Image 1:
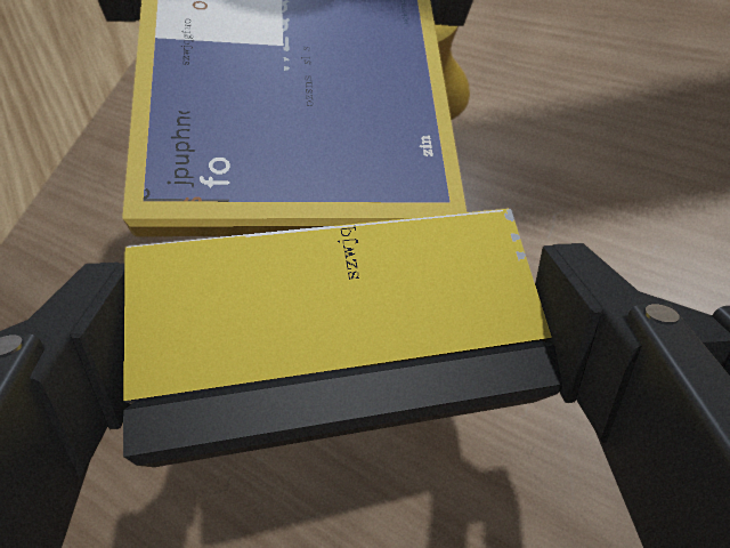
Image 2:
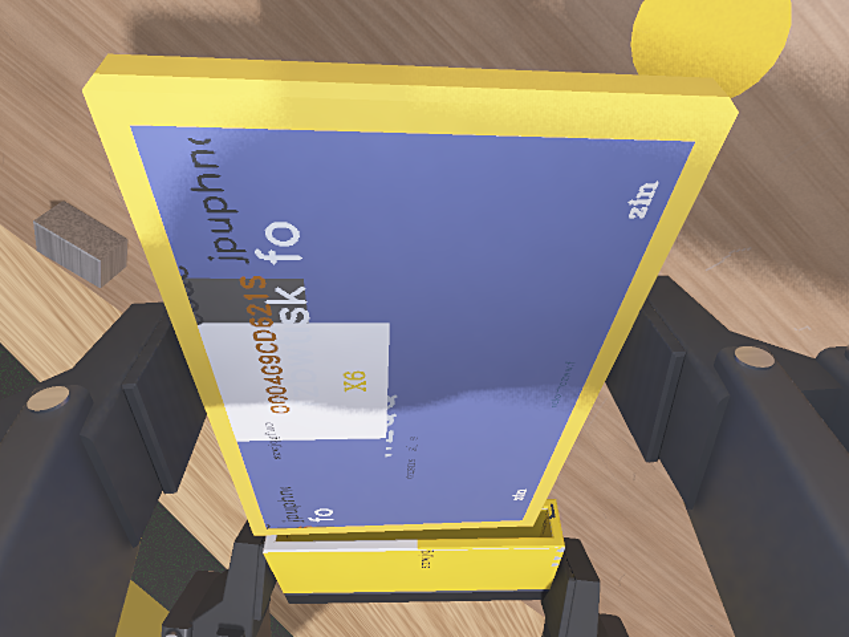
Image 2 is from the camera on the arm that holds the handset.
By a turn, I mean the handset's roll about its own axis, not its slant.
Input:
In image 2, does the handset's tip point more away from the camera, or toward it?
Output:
Away
